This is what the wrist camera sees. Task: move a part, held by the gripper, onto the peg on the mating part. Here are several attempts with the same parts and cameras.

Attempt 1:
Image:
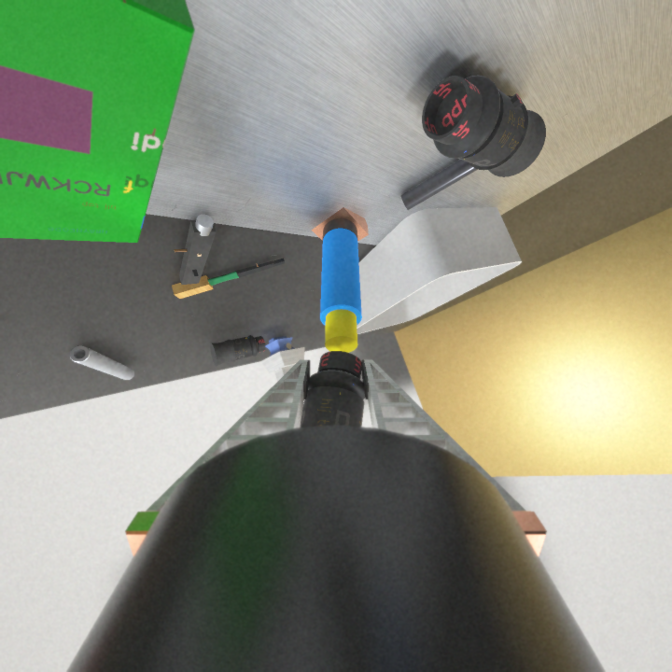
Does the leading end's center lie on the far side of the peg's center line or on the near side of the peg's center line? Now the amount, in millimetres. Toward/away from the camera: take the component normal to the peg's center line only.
0 mm
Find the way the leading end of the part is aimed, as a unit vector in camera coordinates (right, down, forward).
[0.15, -0.82, 0.55]

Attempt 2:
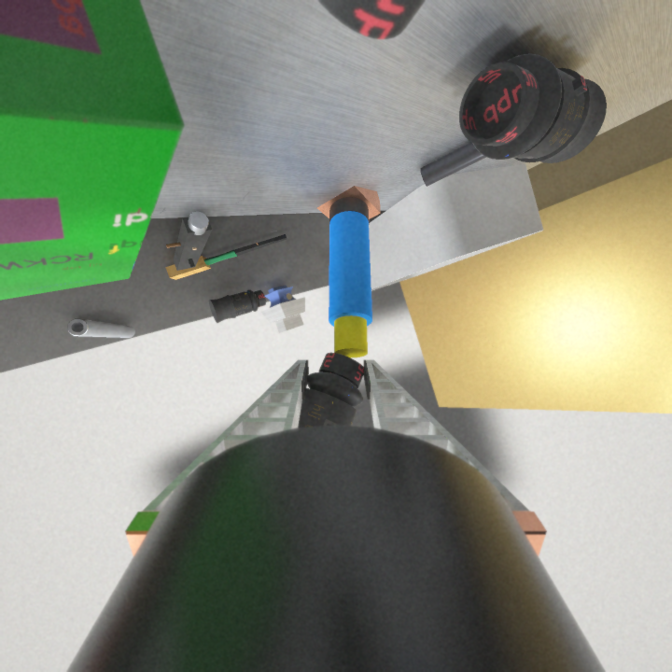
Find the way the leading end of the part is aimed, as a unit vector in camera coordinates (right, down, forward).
[0.38, -0.86, 0.34]

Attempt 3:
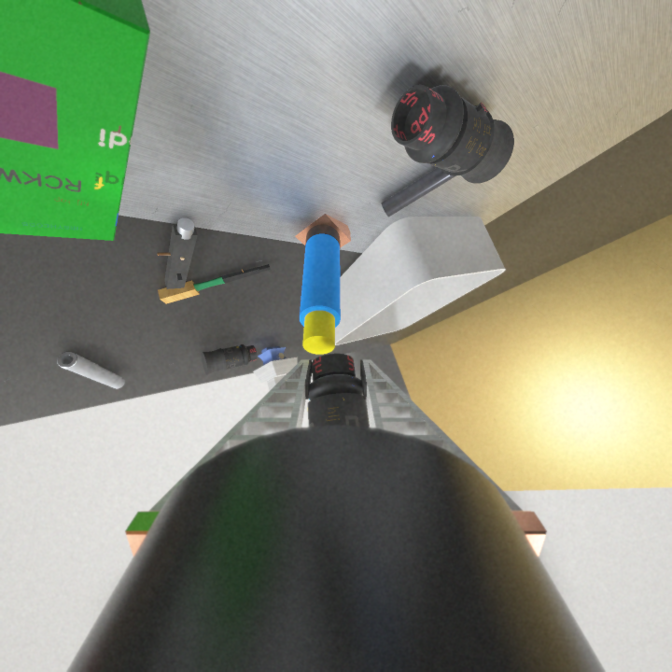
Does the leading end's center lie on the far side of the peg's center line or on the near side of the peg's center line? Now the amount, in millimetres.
2 mm to the near side
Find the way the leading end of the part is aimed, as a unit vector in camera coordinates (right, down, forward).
[-0.10, -0.89, 0.45]

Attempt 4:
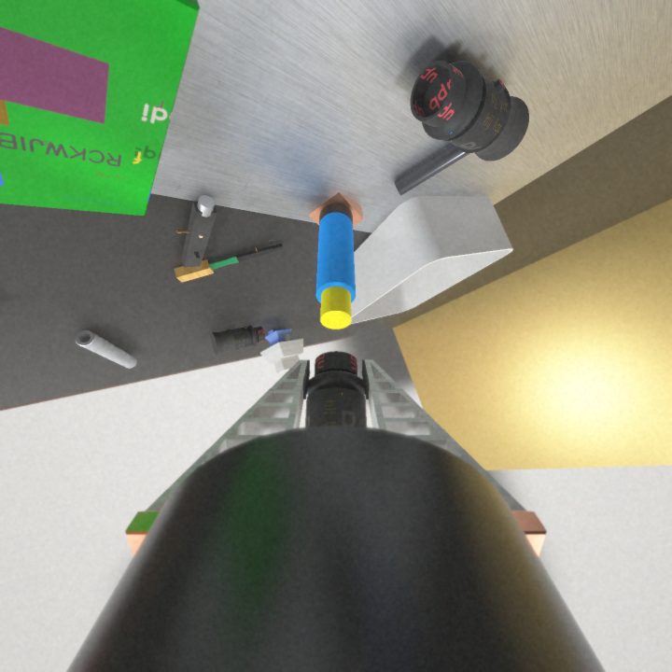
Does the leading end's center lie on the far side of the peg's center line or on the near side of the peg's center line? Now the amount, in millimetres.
0 mm
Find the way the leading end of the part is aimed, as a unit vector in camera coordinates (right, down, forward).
[0.00, -0.83, 0.55]

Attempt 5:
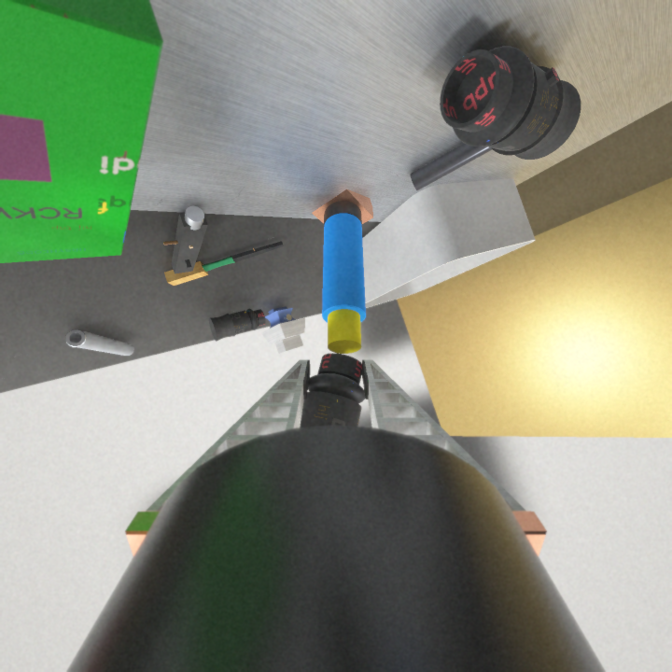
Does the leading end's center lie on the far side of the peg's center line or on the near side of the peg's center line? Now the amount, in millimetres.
4 mm to the far side
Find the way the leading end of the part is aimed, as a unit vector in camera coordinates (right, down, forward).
[0.23, -0.88, 0.42]

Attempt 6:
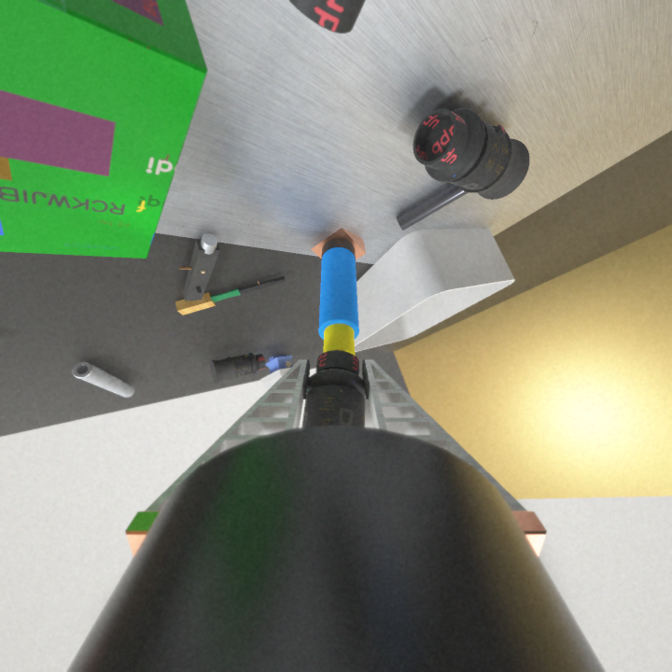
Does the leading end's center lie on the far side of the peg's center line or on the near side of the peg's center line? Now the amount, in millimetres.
8 mm to the near side
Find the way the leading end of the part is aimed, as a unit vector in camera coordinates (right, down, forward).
[0.07, -0.80, 0.59]

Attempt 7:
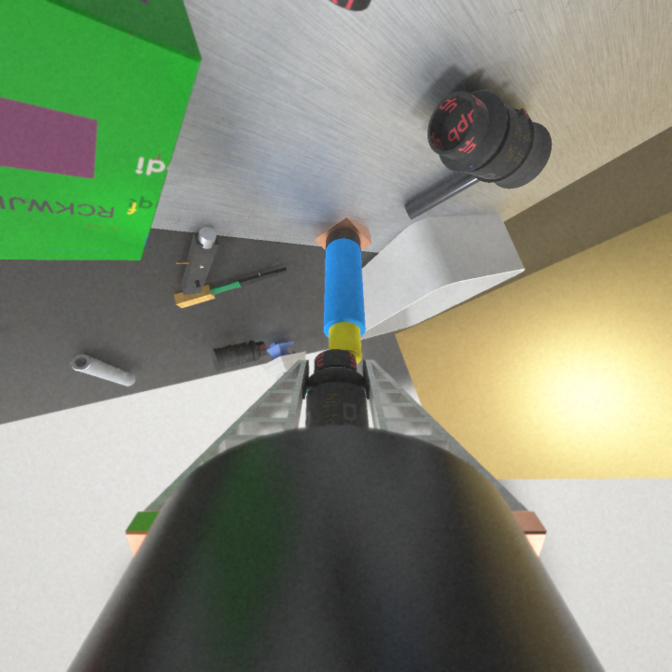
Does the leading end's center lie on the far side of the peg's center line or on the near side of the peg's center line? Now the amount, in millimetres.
3 mm to the near side
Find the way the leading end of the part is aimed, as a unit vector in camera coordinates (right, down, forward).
[-0.03, -0.76, 0.65]

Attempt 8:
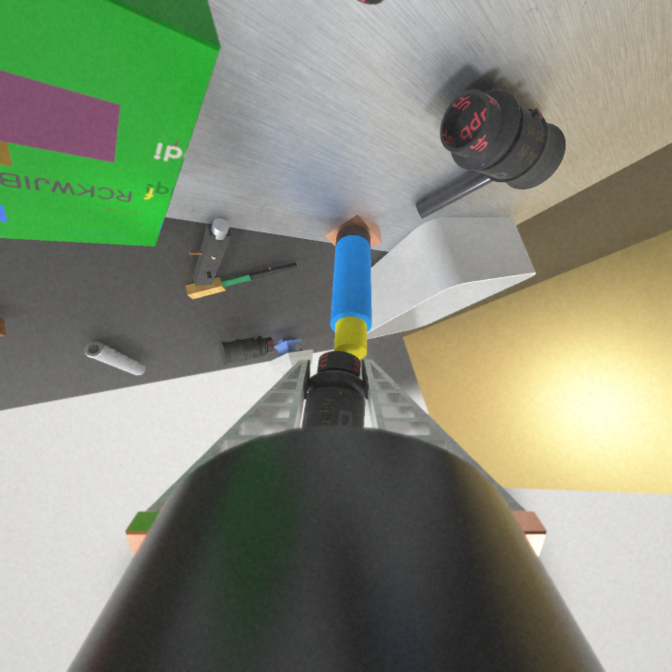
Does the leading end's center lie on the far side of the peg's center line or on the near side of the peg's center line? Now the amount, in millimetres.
3 mm to the near side
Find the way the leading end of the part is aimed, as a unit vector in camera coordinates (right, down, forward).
[0.10, -0.82, 0.56]
